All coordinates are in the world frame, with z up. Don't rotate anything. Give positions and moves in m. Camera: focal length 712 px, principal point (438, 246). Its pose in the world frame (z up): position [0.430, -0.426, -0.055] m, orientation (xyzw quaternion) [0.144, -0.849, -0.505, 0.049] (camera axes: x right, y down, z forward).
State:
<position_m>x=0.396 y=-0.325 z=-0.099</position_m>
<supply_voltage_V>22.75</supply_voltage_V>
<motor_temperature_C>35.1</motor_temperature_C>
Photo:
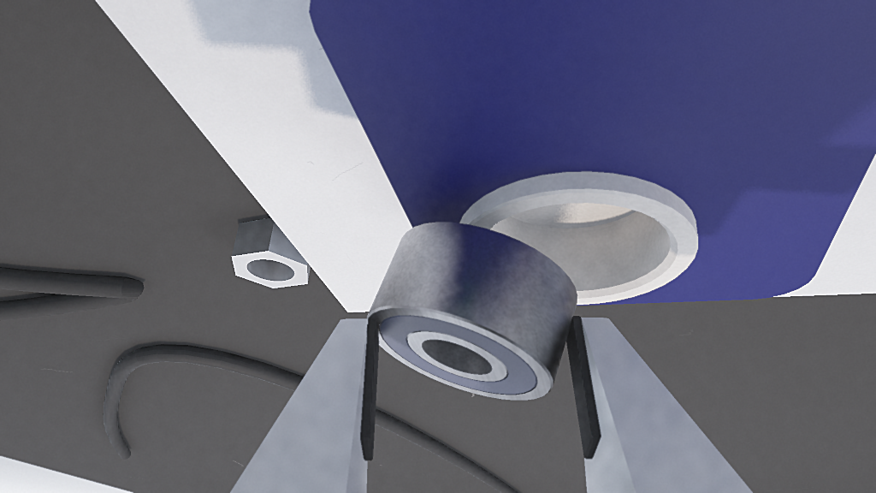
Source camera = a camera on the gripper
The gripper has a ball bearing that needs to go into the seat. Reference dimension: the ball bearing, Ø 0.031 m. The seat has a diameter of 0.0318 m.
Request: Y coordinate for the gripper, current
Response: -0.325 m

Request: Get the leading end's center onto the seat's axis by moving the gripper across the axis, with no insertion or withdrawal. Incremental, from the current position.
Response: x=-0.015 y=-0.003 z=0.000
